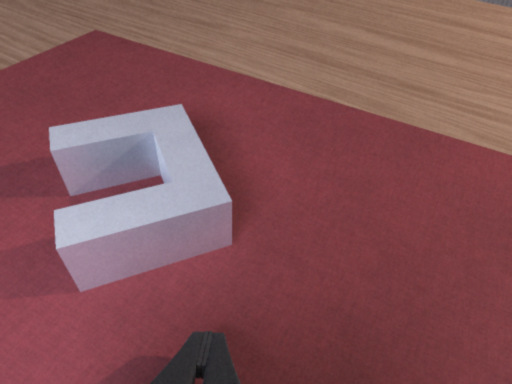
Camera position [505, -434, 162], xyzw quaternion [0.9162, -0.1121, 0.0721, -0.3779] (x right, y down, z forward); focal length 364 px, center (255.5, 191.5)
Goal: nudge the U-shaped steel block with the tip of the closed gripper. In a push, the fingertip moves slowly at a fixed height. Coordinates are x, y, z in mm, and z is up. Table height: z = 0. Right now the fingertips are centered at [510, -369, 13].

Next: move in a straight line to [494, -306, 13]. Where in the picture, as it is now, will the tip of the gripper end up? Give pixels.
[158, 228]

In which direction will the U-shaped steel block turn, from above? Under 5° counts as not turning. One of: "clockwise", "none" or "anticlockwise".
none

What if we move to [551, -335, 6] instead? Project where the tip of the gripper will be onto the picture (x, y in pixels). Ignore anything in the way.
[276, 260]
